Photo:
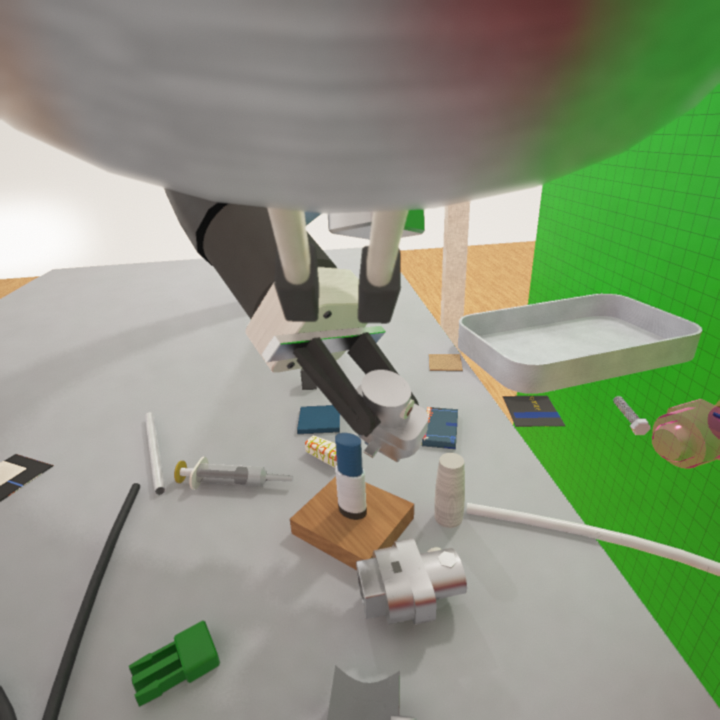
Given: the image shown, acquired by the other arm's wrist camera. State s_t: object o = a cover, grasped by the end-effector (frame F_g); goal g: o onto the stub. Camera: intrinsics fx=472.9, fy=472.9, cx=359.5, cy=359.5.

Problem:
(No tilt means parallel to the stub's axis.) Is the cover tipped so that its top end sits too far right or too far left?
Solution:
left
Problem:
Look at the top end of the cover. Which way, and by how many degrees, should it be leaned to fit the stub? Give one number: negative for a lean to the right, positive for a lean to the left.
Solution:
-2.4°
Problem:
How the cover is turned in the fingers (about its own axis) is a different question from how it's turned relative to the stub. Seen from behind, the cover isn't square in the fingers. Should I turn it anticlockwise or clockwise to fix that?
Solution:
clockwise
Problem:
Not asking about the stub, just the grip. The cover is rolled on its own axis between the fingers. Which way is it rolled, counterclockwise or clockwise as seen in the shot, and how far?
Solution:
Counterclockwise, 9.2°
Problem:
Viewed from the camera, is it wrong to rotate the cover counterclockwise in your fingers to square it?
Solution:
Yes
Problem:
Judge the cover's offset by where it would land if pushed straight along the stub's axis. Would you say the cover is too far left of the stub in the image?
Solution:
No
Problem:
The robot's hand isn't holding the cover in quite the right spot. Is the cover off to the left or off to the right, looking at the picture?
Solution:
It's off to the right.
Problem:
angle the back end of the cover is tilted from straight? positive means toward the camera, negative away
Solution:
+25.4°
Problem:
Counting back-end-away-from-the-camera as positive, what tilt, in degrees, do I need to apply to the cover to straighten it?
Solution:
25.4 degrees
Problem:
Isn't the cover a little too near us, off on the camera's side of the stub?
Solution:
Yes
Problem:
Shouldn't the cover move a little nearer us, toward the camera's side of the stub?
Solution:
No
